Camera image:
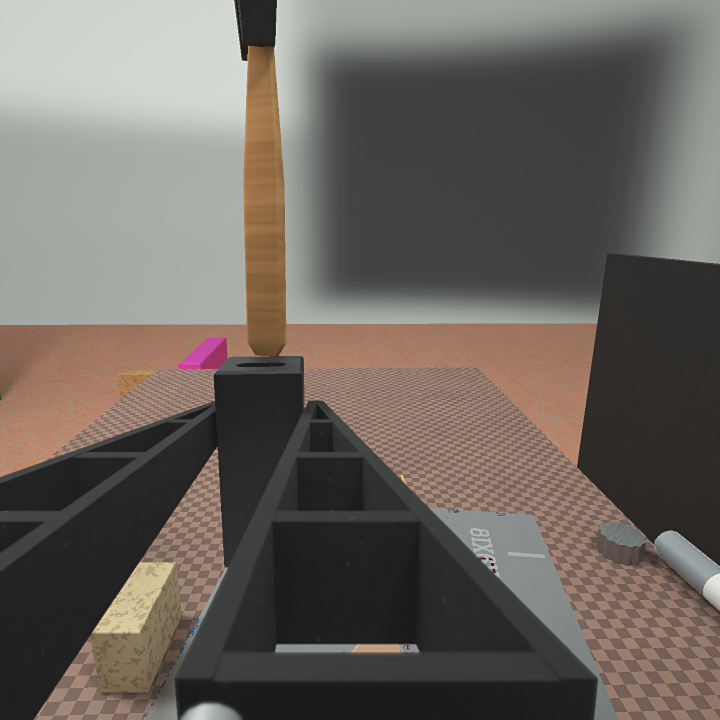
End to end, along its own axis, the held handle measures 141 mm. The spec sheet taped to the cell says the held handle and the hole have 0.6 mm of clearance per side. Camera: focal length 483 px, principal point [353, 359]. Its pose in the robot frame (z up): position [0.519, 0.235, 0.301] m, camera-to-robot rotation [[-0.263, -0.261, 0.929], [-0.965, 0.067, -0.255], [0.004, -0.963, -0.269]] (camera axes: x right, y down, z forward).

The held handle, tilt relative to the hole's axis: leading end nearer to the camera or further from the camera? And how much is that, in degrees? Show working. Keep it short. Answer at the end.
Leading end at [266, 355]
50 mm back along its center line: [263, 189]
If it were straight, that would be at [261, 188]
The difference has a component of 0.9 px further from the camera
At about 0.49 px/mm, that's 0.9 / 0.49 = 1.8 mm
Its tail end leans asin(1.8 / 50) = 2° that way, so its leading end points nearer to the camera
Answer: 2° nearer
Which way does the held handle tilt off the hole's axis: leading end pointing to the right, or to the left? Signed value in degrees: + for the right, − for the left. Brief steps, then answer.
Leading end at [266, 355]
50 mm back along its center line: [263, 189]
If it were straight, that would be at [261, 188]
The difference has a component of 2.5 px to the right
At about 3.44 px/mm, that's 2.5 / 3.44 = 0.7 mm
Its tail end leans asin(0.7 / 50) = 1° that way, so its leading end points to the left
Answer: -1
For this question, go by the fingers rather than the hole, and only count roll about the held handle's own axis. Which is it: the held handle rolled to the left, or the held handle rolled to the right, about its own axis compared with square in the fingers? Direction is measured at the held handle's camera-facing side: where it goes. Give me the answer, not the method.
Left
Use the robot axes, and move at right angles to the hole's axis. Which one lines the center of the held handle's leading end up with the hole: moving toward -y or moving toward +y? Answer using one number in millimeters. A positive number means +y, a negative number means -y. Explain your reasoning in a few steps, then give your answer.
Move to the right ≈ -1.8 mm, along [-0.08, -1.00, -0.01]
Move further from the camera ≈ -13.0 mm, along [0.99, -0.08, -0.07]
y: -1.8 × -1.0 + -13.0 × -0.08 = 2.8 mm
Answer: 2.8
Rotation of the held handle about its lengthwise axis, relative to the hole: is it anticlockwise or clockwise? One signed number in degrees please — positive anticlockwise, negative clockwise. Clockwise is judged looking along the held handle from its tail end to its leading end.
-20
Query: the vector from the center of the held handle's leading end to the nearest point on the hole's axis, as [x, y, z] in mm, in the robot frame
[-12.8, 2.9, 0.9]
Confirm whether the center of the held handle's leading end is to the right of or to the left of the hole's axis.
Right
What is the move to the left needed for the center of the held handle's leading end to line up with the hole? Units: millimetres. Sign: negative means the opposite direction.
1.8
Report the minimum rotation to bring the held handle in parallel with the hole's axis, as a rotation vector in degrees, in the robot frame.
[-1, -2, 0]
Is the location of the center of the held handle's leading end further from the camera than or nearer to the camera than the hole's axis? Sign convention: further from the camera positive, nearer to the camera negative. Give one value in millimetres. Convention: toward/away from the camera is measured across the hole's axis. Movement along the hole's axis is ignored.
13.0
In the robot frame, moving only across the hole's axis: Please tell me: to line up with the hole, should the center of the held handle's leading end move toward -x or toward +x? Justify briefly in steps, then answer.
Move to the right ≈ -1.8 mm, along [-0.08, -1.00, -0.01]
Move further from the camera ≈ -13.0 mm, along [0.99, -0.08, -0.07]
x: -1.8 × -0.08 + -13.0 × 0.99 = -12.7 mm
Answer: -x
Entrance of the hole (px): [261, 364]
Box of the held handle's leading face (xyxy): [255, 354, 278, 356]
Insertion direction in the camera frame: [0.00, 0.98, 0.20]
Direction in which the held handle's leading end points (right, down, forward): [-0.01, 0.99, 0.16]
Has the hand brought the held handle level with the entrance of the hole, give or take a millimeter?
Yes
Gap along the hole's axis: 0.2 mm
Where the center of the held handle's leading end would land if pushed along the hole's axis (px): [266, 356]
